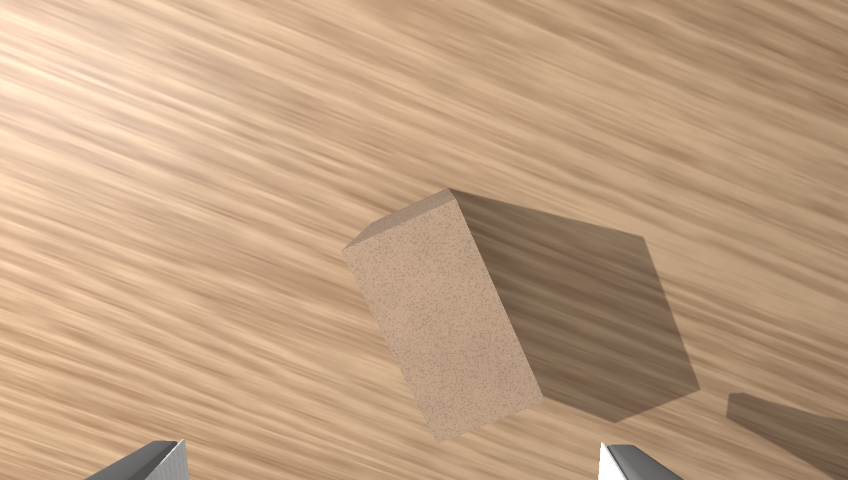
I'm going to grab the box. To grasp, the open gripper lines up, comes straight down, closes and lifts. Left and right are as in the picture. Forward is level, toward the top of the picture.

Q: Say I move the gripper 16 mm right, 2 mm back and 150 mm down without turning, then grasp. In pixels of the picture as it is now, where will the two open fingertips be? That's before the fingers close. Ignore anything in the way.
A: (360, 292) and (526, 292)

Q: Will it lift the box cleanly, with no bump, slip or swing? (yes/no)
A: yes

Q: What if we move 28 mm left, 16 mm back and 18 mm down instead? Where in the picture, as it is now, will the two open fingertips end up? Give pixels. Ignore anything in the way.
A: (133, 469) and (472, 472)

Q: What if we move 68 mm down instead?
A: (285, 347) and (532, 348)

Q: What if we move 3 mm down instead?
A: (195, 456) and (593, 460)

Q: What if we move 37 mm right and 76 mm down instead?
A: (378, 338) and (615, 339)

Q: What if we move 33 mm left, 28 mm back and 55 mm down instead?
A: (192, 429) and (449, 431)

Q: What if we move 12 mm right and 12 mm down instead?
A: (259, 434) and (627, 437)
